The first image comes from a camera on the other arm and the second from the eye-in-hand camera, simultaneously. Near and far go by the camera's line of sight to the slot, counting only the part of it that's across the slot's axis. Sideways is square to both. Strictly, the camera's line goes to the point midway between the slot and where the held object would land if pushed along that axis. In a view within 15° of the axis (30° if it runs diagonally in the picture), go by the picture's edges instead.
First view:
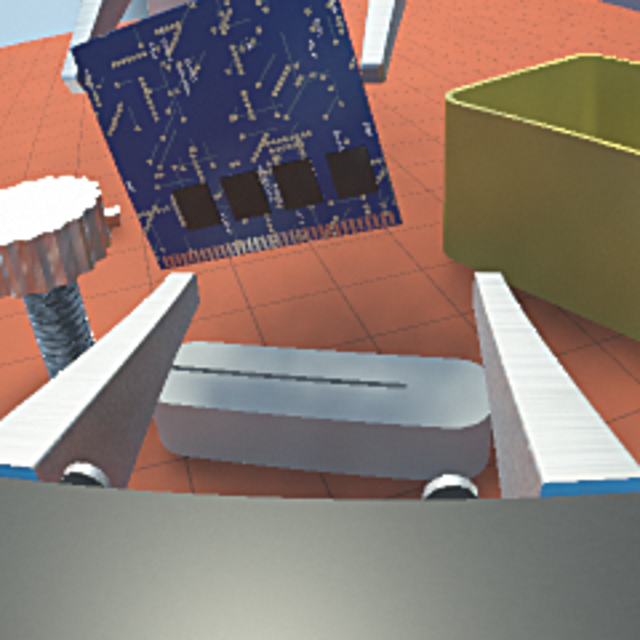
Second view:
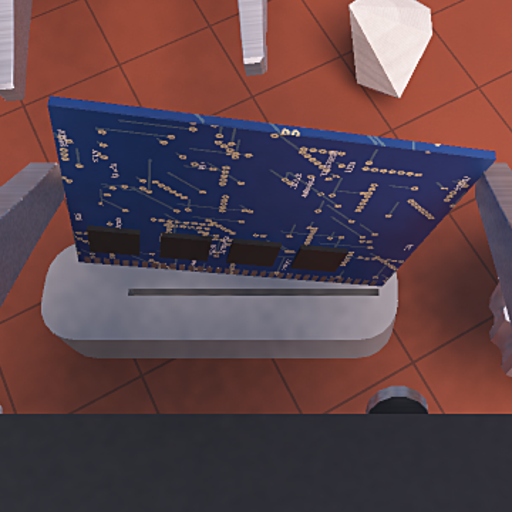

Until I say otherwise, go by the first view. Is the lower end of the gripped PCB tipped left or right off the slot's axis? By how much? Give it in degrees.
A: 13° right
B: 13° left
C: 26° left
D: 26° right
A
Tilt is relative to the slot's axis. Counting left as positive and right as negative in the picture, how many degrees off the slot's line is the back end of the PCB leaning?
13°
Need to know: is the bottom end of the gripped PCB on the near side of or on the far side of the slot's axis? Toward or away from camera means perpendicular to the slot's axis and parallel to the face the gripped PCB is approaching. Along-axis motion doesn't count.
far side
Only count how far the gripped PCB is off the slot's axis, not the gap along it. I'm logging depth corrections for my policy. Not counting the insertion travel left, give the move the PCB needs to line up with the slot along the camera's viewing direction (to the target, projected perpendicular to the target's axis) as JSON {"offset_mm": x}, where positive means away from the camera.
{"offset_mm": -7.2}
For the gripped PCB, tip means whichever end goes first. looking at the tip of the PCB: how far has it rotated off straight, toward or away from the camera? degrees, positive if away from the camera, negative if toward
-5°
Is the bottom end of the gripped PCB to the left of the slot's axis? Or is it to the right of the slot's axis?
right
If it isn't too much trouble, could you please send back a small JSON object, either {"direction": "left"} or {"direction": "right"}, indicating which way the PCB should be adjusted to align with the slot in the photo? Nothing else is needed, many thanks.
{"direction": "left"}
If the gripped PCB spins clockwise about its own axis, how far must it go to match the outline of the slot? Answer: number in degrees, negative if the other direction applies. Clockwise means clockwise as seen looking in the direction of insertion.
0
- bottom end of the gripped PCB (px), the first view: (273,247)
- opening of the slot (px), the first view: (282,377)
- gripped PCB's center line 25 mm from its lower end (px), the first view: (241,159)
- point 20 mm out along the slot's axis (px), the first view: (274,317)
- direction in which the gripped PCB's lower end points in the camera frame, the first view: [0.25, 0.84, 0.49]
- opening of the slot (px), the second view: (253,291)
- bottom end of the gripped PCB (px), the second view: (237,271)
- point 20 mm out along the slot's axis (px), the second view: (245,266)
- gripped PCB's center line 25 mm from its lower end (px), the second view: (251,230)
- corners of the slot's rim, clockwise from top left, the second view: (132,288), (375,288), (375,295), (131,295)
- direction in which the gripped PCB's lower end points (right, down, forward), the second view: [-0.24, 0.43, 0.87]
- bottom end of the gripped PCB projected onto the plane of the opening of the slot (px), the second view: (253,318)
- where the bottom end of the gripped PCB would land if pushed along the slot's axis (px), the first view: (287,360)
